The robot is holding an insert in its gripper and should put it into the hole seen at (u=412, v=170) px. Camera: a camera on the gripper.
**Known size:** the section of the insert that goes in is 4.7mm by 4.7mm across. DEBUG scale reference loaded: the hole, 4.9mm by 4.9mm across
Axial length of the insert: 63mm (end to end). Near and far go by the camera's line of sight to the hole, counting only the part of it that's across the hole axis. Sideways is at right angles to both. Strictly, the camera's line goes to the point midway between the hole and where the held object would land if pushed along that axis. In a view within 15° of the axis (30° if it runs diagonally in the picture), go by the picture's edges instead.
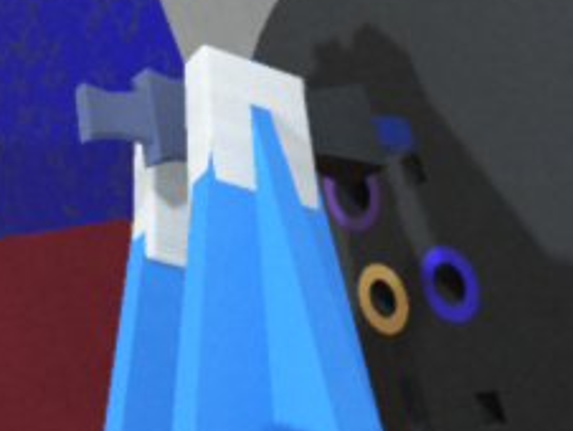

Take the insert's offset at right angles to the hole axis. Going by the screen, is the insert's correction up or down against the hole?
The correction is down on the screen.

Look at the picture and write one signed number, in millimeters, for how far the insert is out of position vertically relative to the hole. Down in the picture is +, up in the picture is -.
-5.5 mm

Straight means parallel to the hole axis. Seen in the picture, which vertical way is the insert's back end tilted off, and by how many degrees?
Up, 7°

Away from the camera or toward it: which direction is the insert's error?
Toward the camera.

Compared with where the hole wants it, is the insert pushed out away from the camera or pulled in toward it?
Pulled in

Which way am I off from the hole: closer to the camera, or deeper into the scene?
Closer to the camera.
